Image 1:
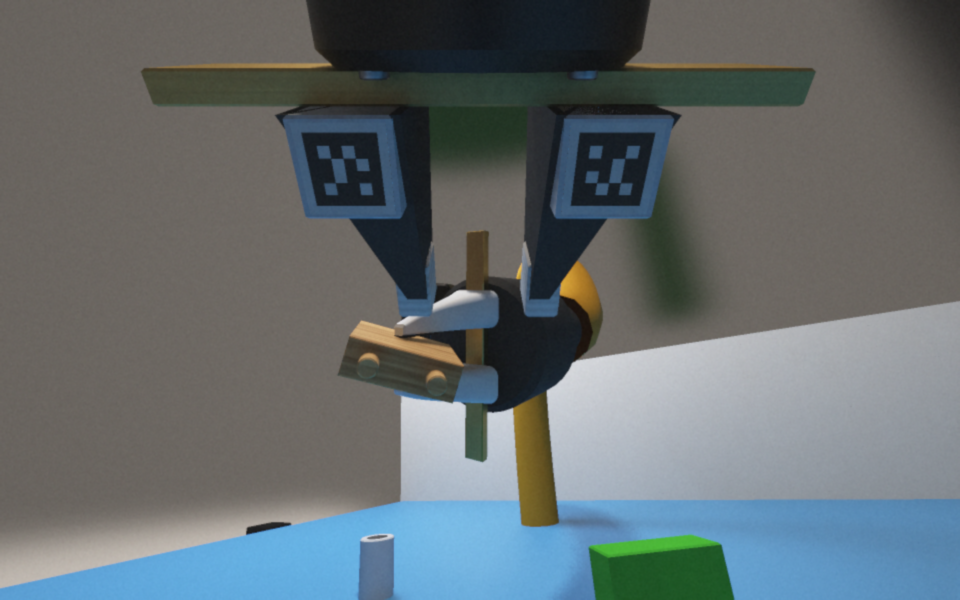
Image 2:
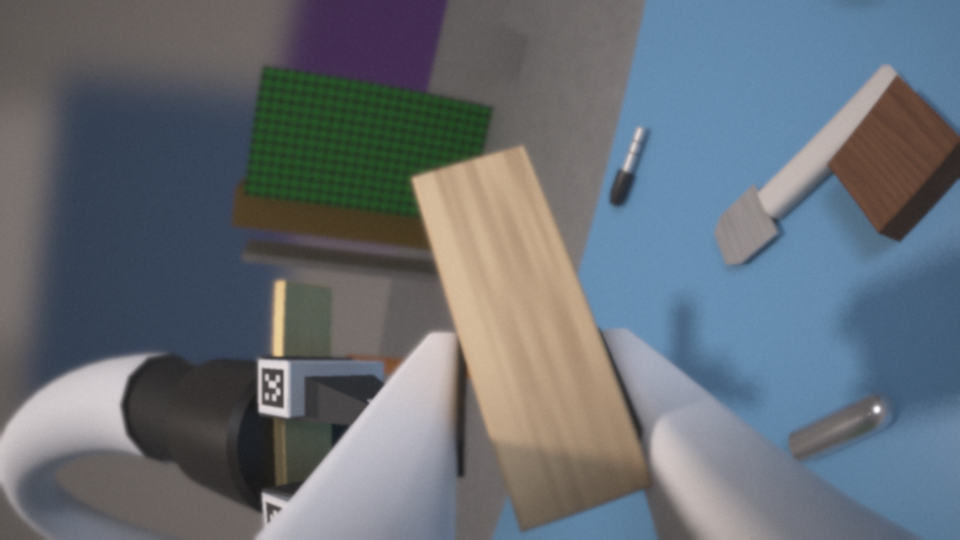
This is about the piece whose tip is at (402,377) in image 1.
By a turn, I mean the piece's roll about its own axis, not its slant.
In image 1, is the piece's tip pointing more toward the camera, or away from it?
Toward

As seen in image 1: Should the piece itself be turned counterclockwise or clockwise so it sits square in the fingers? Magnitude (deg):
16° counterclockwise

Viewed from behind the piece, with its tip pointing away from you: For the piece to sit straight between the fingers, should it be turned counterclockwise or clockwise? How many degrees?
16° clockwise

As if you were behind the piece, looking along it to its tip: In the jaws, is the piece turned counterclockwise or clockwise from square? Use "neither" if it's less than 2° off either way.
Counterclockwise
